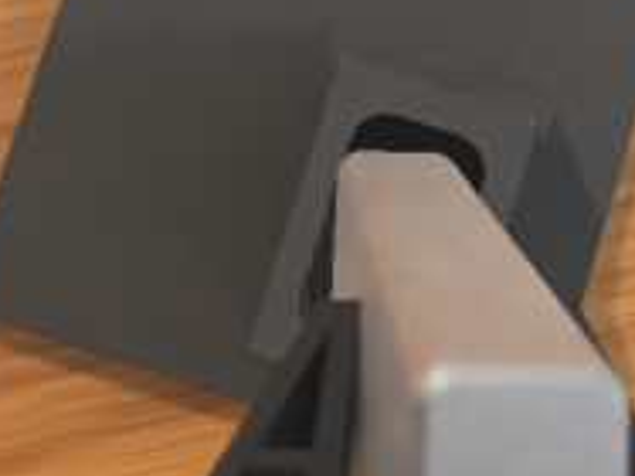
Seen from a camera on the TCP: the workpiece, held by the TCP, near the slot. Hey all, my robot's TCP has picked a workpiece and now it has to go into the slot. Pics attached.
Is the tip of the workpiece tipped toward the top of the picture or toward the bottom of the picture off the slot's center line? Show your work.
Tip at (392, 267)
50 mm back along its center line: (448, 413)
If it were straight, that would be at (364, 375)
The difference has a component of 39.2 px toward the bottom of the picture
At about 17.18 px/mm, that's 39.2 / 17.18 = 2.3 mm
Its back end leans asin(2.3 / 50) = 3° that way, so its tip points toward the top of the picture
Answer: up
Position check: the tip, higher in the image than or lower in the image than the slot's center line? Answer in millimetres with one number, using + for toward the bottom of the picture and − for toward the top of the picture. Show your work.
Tip at (392, 267), slot at (392, 238)
Gap along the axis ≈ 42.6 mm
Pushed straight in, it lands at (406, 214)
Its miss has a component of 23.2 px toward the top of the picture
Scale that way ≈ 9.83 px/mm
Offset = 23.2 / 9.83 = 2.4 mm
Answer: -2.4
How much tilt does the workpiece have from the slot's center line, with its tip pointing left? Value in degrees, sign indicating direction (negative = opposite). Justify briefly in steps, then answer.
Tip at (392, 267)
50 mm back along its center line: (448, 413)
If it were straight, that would be at (364, 375)
The difference has a component of 83.8 px right
At about 16.34 px/mm, that's 83.8 / 16.34 = 5.1 mm
Its back end leans asin(5.1 / 50) = 6° that way, so its tip points left
Answer: +6
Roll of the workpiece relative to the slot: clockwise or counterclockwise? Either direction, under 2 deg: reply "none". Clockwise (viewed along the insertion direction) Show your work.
Across its tip, its midline runs from (341, 266) to (443, 268)
Matched to the slot, that would run from (343, 252) to (440, 282)
So it's rolled about 15° counterclockwise
Answer: counterclockwise
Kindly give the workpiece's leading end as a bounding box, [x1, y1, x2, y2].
[335, 158, 447, 378]
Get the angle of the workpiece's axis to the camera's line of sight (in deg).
11 deg
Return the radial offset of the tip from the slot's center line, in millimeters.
2.8 mm
